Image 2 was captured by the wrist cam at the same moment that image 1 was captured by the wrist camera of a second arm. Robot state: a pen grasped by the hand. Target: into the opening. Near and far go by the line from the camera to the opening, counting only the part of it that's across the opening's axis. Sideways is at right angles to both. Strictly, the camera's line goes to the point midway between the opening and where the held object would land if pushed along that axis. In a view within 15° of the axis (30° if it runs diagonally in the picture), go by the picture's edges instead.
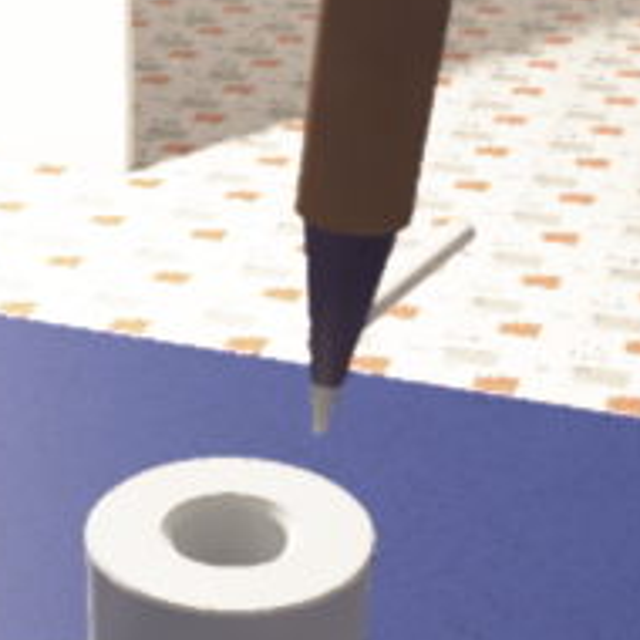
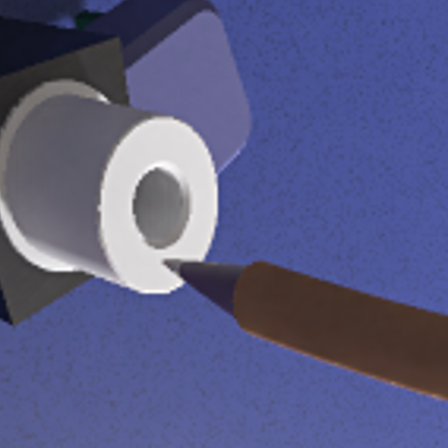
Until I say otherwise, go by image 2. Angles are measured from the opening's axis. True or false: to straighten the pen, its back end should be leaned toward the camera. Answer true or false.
false
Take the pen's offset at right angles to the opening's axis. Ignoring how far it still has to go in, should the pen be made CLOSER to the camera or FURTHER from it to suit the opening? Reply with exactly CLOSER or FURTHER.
FURTHER
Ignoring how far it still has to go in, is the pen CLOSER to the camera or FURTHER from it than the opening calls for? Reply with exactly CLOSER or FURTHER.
CLOSER
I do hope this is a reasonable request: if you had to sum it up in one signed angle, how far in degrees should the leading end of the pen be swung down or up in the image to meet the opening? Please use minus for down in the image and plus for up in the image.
-3°
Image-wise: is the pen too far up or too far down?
Too far down
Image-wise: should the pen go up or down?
Up
